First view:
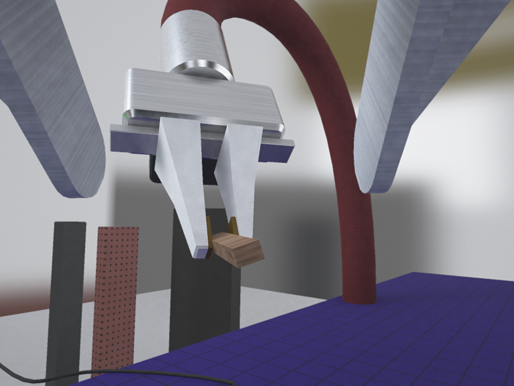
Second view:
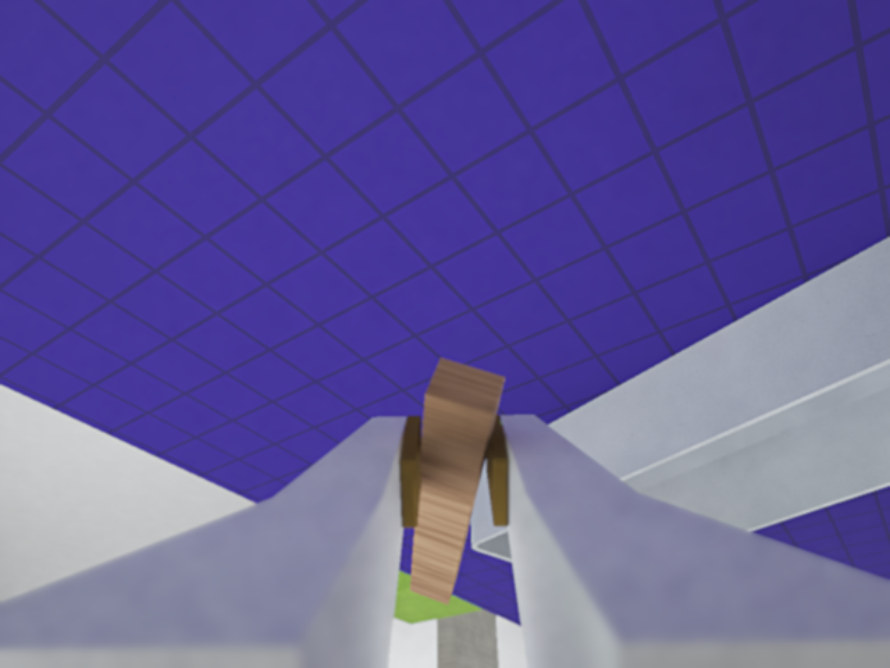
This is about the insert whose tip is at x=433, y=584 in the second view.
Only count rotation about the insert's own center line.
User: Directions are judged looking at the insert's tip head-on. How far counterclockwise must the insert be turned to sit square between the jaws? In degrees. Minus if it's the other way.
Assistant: -19
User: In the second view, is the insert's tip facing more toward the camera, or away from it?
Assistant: away
